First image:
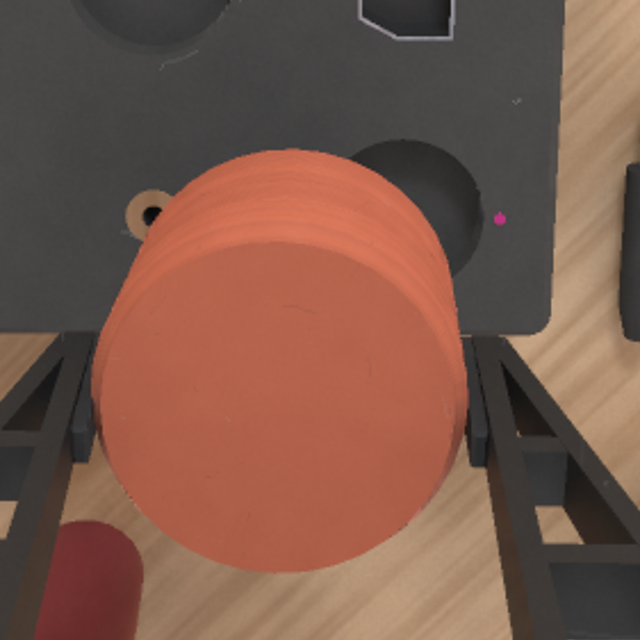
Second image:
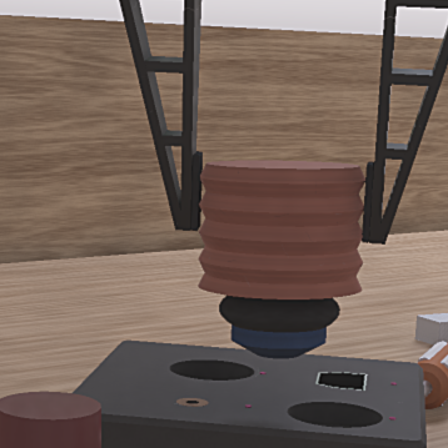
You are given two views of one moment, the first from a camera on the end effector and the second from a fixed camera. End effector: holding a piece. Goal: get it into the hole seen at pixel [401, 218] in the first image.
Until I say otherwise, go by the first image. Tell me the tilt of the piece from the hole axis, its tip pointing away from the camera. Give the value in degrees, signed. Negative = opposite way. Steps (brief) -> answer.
If it were straight, the piece would be seen about 21° from end-on
It's seen about 19° from end-on
Its tail end leans 21 - 19 = 2° closer to the camera, so its tip points farther from the camera
=> +2
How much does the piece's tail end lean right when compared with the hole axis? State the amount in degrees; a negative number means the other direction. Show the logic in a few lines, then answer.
Tip at (298, 260)
50 mm back along its center line: (280, 387)
If it were straight, that would be at (293, 399)
The difference has a component of 12.7 px left
At about 7.6 px/mm, that's 12.7 / 7.6 = 1.7 mm
Its tail end leans asin(1.7 / 50) = 2° that way, so its tip points right
=> -2
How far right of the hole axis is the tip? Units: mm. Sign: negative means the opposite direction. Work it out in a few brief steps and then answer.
Tip at (298, 260), hole at (401, 218)
Gap along the axis ≈ 17.4 mm
Pushed straight in, it lands at (299, 224)
Its miss has a component of 102.9 px left
Scale that way ≈ 5.69 px/mm
Offset = 102.9 / 5.69 = 18.1 mm
=> -18.1
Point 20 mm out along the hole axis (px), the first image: (408, 259)
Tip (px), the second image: (278, 354)
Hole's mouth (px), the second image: (334, 414)
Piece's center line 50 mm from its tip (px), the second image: (282, 188)
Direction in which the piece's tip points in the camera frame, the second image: [-0.02, 0.99, 0.14]
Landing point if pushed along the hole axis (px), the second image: (274, 410)
